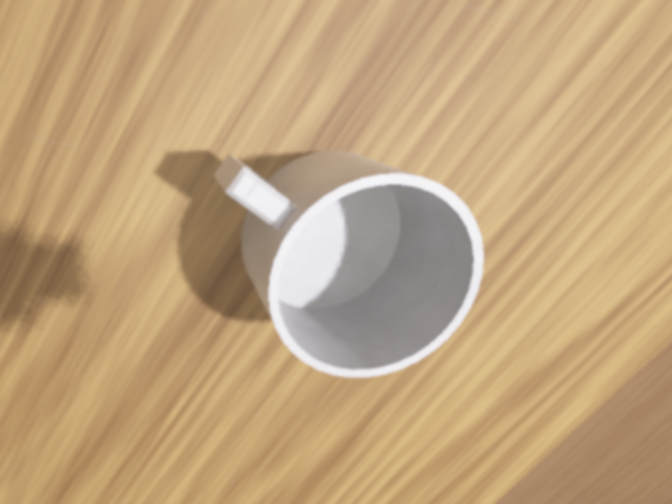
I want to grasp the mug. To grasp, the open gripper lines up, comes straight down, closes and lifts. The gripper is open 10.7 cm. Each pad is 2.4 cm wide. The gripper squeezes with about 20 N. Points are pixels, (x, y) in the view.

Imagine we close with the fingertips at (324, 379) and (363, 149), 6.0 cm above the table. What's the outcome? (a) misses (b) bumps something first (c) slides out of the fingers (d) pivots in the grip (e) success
e
